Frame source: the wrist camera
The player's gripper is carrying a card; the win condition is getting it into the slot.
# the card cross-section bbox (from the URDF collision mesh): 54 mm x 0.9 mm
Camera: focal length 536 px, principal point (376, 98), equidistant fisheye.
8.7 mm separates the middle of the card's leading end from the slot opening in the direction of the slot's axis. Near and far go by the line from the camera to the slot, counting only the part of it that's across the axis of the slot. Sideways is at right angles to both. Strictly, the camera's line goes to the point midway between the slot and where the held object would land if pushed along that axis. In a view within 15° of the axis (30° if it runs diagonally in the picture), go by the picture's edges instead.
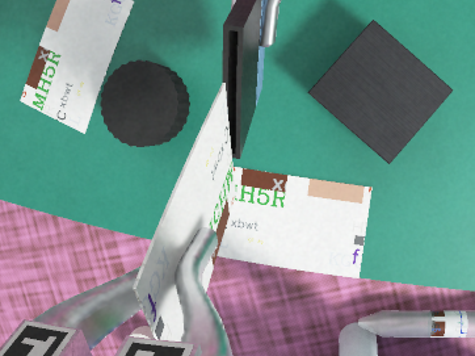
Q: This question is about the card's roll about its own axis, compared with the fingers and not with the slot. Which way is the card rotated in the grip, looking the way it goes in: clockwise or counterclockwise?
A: clockwise
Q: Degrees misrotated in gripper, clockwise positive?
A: +8.2°
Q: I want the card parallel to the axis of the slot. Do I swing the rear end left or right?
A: Right
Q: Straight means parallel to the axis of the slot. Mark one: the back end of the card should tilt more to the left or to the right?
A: right
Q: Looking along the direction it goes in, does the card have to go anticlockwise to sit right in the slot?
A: No
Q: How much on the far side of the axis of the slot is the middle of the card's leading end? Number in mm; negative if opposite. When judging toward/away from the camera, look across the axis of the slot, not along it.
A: 13.6
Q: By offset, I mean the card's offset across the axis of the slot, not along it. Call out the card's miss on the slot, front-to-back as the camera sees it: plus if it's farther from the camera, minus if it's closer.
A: +13.6 mm
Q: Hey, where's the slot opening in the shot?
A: (231, 97)
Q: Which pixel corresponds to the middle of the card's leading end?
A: (229, 142)
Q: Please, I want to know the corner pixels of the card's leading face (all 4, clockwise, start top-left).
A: (223, 85), (225, 85), (235, 191), (233, 191)
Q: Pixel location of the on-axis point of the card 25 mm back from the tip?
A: (212, 189)
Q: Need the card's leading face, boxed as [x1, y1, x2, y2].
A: [223, 85, 235, 191]
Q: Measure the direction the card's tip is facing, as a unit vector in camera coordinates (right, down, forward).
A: [0.03, -0.57, 0.82]
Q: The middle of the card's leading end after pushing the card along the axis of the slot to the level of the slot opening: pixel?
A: (234, 128)
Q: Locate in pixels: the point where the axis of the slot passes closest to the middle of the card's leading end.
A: (226, 111)
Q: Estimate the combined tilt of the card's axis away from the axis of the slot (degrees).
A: 1.8
